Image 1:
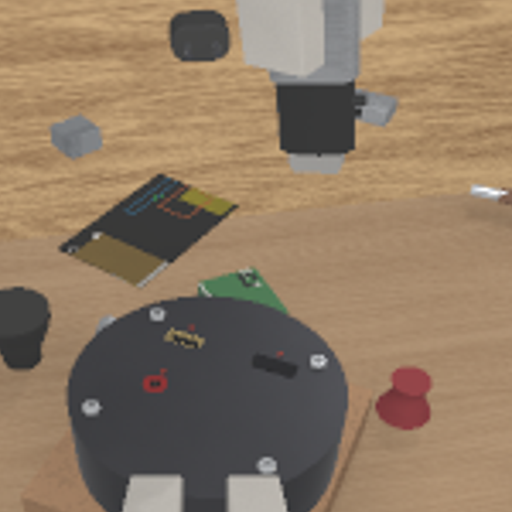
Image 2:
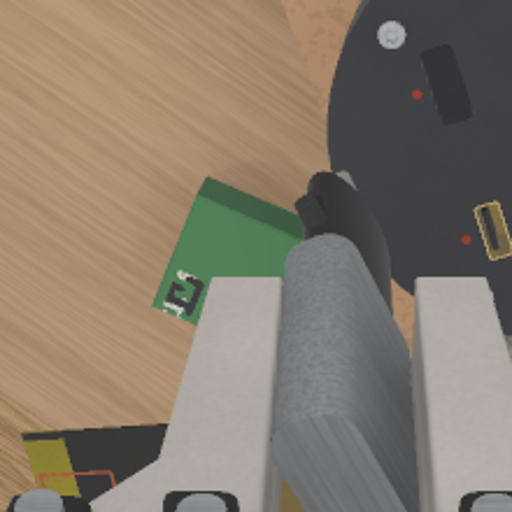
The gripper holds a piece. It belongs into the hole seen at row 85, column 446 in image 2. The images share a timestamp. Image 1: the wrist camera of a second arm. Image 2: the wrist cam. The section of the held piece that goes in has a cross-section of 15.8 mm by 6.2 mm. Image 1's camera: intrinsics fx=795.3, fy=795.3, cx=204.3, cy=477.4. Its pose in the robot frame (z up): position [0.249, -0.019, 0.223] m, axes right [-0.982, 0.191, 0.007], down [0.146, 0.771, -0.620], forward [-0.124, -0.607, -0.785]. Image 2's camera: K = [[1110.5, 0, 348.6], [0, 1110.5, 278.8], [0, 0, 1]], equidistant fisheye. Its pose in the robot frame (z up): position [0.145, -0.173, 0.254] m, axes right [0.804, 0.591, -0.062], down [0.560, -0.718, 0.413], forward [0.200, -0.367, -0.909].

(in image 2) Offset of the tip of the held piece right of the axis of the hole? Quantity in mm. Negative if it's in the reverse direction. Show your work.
Tip at [349, 212], hole at [446, 85]
Gap along the axis ≈ 67.2 mm
Pushed straight in, it lands at [368, 98]
Its miss has a component of 77.4 px left
Scale that way ≈ 4.77 px/mm
Offset = 77.4 / 4.77 = 16.2 mm
Final answer: -16.2
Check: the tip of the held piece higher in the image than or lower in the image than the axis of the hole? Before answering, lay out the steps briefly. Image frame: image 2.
Tip at [349, 212], hole at [446, 85]
Gap along the axis ≈ 67.2 mm
Pushed straight in, it lands at [368, 98]
Its miss has a component of 14.7 px down in the image
Scale that way ≈ 4.59 px/mm
Offset = 14.7 / 4.59 = 3.2 mm
Final answer: lower
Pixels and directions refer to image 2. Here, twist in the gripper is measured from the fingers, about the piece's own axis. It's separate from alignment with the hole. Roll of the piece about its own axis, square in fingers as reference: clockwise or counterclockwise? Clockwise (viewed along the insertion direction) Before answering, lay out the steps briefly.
Across its tip, its midline runs from [333, 218] to [364, 205]
Square in the fingers, that would run from [331, 212] to [366, 212]
So it's rolled about 24° counterclockwise
Final answer: counterclockwise
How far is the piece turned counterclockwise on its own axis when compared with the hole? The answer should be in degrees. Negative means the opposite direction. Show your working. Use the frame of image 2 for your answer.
Across its tip, its midline runs from [333, 218] to [364, 205]
Matched to the hole, that would run from [332, 217] to [365, 207]
So it's rolled about 5° counterclockwise
Final answer: 5
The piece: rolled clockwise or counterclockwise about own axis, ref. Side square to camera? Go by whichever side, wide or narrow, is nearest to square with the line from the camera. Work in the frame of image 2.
counterclockwise
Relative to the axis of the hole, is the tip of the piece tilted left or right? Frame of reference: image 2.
left
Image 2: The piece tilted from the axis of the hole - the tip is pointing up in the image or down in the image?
up
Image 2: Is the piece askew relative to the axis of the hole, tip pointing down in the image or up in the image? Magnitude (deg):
up, 8°
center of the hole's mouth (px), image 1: [274, 365]
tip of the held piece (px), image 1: [317, 168]
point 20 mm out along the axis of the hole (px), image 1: [278, 322]
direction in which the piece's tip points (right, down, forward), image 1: [0.14, 0.65, 0.74]
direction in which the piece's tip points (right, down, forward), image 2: [0.00, -0.54, 0.84]
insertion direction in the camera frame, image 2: [0.06, -0.41, 0.91]
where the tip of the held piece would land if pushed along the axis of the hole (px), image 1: [295, 338]
